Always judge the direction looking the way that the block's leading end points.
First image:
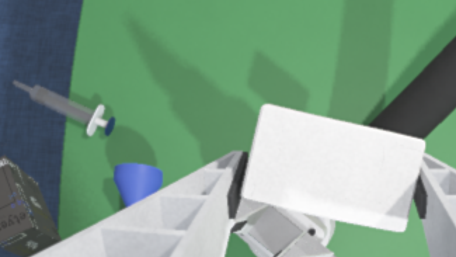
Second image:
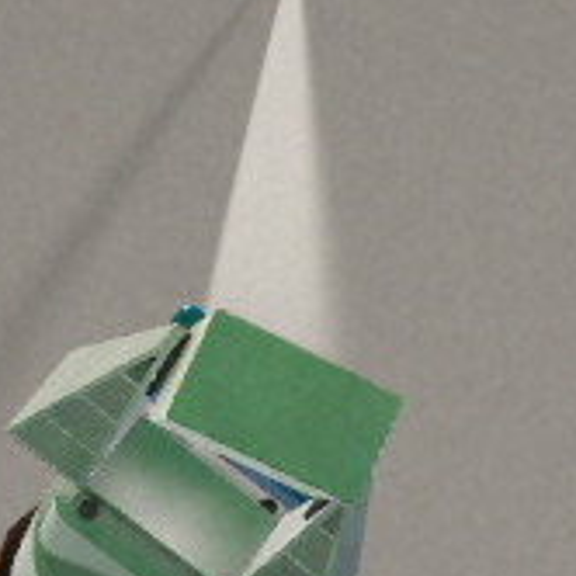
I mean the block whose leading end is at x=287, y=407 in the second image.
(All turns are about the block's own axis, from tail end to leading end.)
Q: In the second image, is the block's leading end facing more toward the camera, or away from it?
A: Toward
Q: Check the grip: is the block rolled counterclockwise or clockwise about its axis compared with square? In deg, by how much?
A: Clockwise, 13°
